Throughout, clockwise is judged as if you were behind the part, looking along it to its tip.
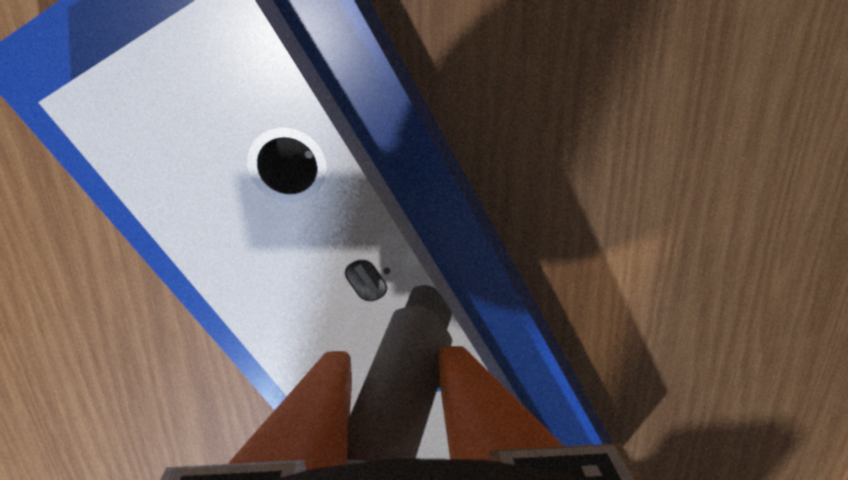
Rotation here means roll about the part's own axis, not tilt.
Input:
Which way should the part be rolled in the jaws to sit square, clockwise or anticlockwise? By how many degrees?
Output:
31° clockwise

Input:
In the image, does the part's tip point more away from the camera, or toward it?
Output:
away
